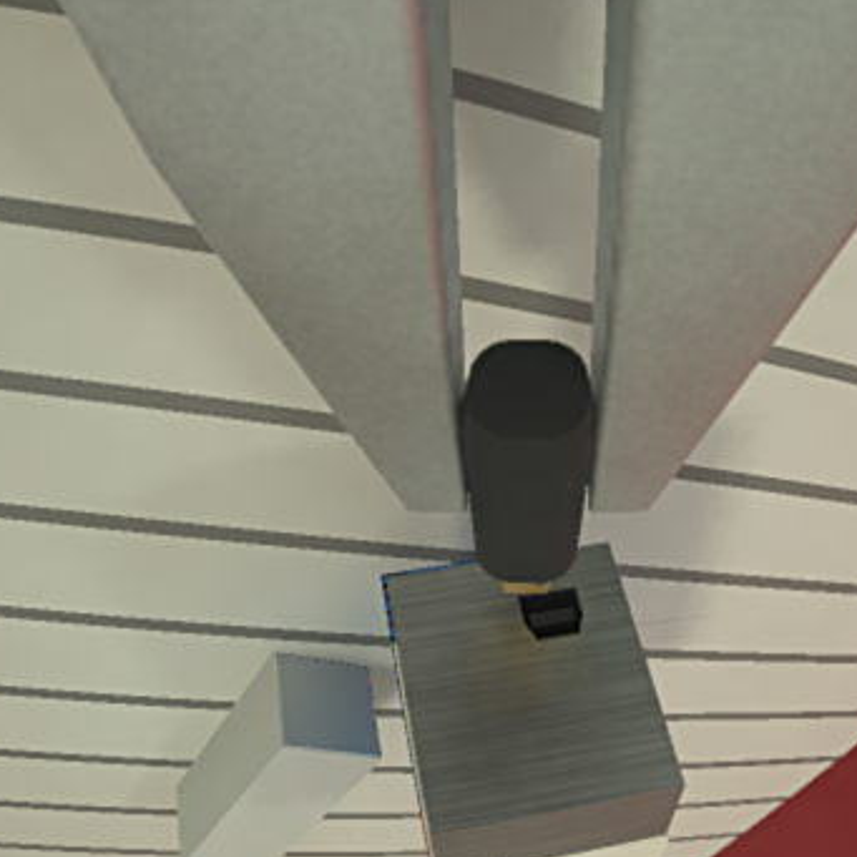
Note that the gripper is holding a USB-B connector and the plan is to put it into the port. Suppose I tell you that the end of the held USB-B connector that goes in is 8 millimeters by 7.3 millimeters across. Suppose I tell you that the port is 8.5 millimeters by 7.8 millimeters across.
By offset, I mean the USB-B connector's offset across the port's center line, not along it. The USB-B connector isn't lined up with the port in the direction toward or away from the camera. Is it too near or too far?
Too far
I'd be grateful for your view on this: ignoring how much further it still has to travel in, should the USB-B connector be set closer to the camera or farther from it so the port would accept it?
closer
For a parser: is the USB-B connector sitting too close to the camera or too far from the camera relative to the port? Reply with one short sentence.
It is too far from the camera.
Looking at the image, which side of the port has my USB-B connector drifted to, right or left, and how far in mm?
Left, 4 mm
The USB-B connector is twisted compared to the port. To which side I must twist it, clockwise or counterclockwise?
Counterclockwise
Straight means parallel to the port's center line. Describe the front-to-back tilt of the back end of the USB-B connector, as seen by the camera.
Leaning toward the camera
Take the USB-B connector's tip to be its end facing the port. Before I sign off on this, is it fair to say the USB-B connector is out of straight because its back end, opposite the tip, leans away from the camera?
No
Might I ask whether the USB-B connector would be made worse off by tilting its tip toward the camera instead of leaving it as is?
No
